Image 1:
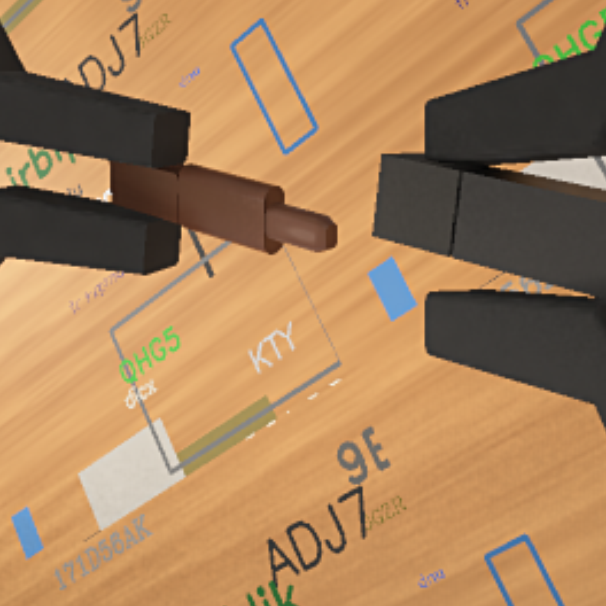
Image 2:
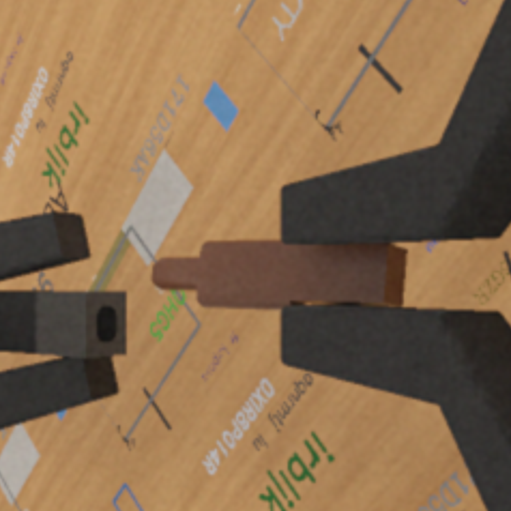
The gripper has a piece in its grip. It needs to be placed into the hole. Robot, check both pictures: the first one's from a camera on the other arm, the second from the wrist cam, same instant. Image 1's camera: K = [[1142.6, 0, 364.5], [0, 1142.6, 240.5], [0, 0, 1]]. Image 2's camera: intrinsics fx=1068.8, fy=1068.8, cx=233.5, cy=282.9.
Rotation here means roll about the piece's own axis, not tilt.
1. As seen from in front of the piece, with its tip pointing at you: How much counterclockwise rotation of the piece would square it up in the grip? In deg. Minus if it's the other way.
-8
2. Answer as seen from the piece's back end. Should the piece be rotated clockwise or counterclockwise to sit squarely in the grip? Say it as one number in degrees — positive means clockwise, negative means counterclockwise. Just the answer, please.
-8
